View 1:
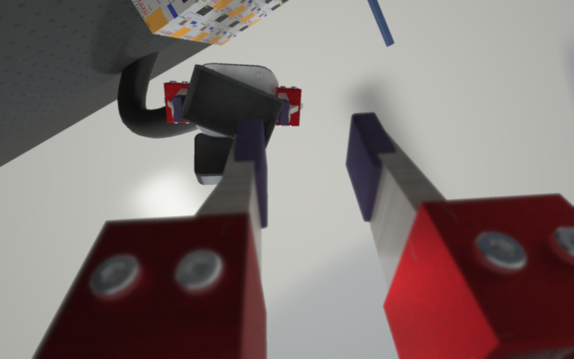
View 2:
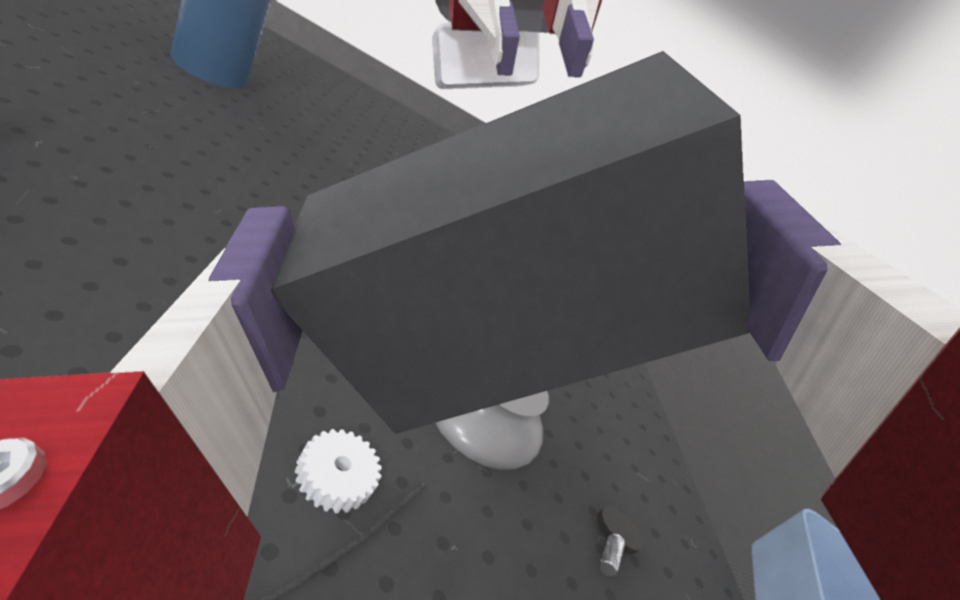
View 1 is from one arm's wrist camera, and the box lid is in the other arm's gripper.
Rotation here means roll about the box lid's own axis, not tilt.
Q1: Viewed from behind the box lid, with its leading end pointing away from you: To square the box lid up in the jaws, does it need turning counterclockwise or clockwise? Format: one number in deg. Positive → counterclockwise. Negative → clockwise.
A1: -20
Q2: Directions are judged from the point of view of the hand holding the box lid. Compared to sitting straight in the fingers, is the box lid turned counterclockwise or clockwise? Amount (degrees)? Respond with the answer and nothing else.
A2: 20° counterclockwise
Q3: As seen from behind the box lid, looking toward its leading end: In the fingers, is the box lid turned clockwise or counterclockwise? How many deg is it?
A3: 20° counterclockwise
